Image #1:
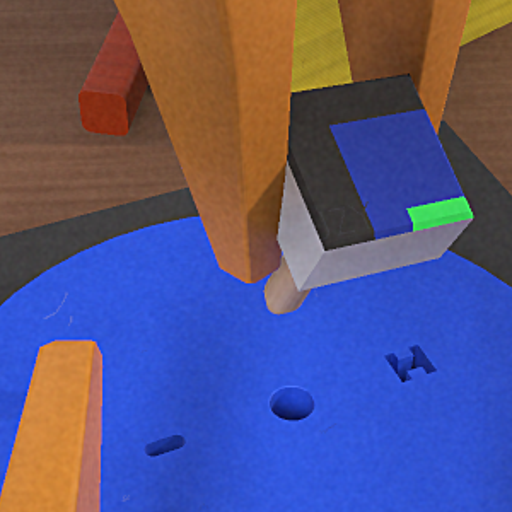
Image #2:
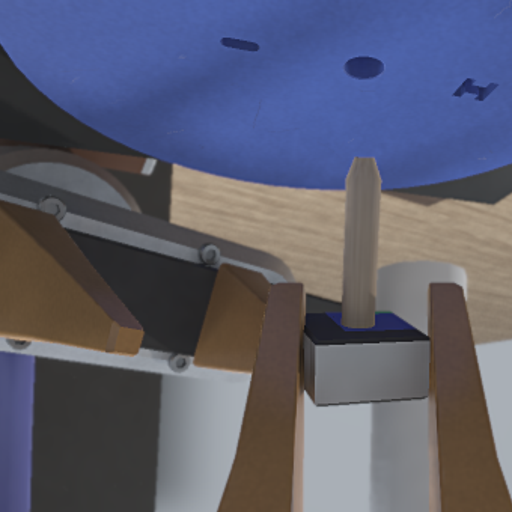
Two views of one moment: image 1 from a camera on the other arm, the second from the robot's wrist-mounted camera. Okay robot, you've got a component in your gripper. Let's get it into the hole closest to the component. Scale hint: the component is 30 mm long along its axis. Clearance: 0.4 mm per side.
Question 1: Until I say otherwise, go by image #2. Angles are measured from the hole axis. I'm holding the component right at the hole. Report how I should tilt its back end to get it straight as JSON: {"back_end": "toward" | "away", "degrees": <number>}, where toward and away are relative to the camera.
{"back_end": "toward", "degrees": 24}
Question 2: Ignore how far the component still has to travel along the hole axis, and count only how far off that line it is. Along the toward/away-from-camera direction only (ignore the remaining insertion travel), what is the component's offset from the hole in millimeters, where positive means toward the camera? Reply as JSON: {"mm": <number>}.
{"mm": 3.3}
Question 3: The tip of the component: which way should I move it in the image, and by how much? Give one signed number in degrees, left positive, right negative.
2°
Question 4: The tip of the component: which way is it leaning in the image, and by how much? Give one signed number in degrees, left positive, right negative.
-2°
